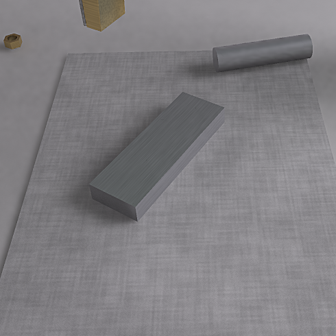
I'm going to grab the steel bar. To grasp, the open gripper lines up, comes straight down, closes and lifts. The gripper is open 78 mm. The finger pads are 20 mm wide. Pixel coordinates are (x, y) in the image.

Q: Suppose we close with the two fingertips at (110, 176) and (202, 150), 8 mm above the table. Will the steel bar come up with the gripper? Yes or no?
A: No
